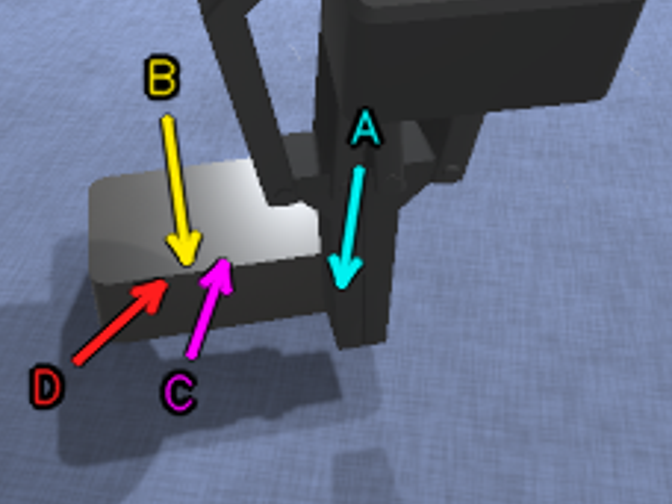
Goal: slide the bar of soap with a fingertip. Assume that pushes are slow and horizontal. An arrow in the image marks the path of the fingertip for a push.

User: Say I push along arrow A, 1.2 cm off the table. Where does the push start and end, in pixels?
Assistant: From [359, 170] to [341, 283]

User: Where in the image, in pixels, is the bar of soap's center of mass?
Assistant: [224, 240]

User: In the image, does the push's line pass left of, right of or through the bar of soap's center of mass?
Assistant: Right of it

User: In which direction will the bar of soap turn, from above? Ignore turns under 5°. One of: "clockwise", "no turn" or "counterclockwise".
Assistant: clockwise
